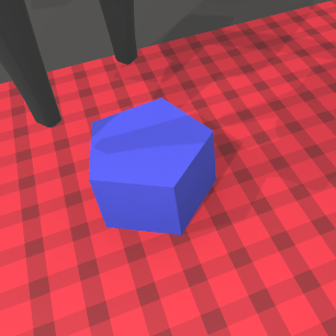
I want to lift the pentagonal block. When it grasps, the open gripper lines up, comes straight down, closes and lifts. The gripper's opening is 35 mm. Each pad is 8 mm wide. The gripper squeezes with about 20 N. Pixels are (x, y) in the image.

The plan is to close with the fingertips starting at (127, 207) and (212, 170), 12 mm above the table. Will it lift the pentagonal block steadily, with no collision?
No
